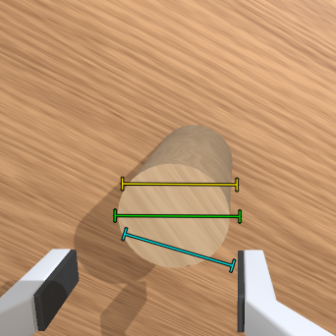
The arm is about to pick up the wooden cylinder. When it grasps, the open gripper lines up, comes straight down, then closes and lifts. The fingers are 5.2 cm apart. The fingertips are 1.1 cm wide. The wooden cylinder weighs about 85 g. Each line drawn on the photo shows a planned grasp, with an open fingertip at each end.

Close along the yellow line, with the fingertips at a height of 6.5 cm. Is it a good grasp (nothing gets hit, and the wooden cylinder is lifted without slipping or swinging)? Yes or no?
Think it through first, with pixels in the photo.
Open fingertips: (122, 183) and (236, 184)
Way in: clear.
The fingers overlap it by 2.1 cm from their tips.
Width at the pads: 4.4 cm
Once gripped, the pads press on it about 5° from head-on.
Weight: about 85 g
Center of mass: (186, 184), 0.7 cm horizontally from the middle of where it's gripped
The pads can hold that.
Answer: Yes
